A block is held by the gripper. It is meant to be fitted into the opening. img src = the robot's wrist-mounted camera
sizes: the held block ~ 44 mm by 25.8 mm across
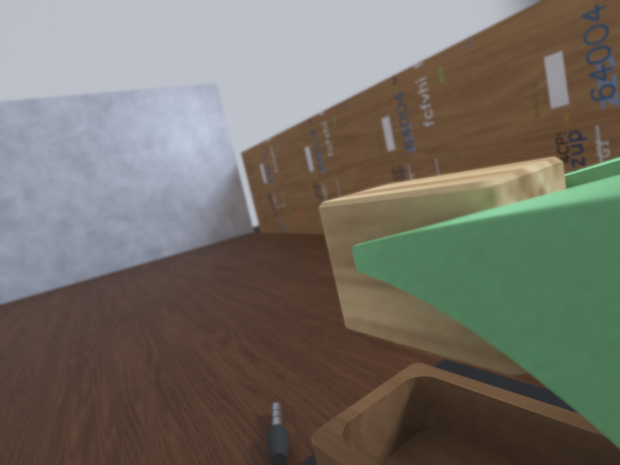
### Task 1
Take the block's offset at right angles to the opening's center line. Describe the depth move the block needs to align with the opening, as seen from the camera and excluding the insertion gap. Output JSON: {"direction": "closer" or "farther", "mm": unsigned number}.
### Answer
{"direction": "closer", "mm": 6.9}
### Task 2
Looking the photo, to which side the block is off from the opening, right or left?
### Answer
Right
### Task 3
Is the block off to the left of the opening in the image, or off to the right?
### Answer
It's off to the right.
